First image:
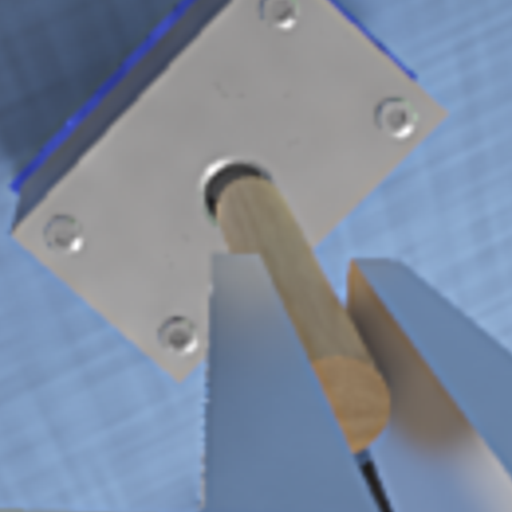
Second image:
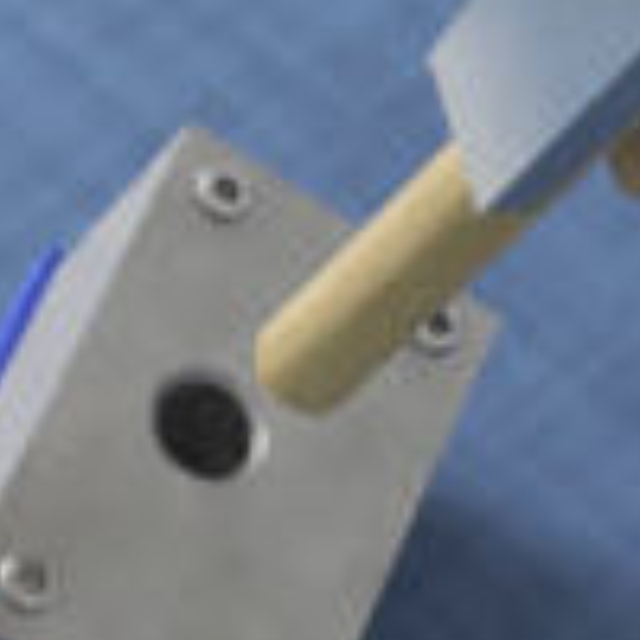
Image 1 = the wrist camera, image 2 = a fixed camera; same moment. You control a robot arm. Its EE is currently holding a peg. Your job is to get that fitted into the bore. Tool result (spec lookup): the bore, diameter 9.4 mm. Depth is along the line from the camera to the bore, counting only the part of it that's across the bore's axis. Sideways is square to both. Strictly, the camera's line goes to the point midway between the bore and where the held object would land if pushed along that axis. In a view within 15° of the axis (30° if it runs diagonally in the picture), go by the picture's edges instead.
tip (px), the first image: (251, 210)
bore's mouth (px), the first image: (236, 195)
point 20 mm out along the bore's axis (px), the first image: (250, 230)
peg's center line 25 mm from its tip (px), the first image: (274, 262)
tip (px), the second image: (304, 365)
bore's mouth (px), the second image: (209, 425)
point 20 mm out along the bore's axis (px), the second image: (303, 332)
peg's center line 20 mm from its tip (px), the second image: (405, 266)
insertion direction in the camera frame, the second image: [-0.39, 0.48, 0.79]
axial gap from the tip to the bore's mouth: 18.7 mm
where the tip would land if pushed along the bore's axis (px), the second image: (216, 450)
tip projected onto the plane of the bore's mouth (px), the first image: (238, 178)
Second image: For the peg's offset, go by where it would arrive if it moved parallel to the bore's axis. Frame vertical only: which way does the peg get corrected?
Toward the top
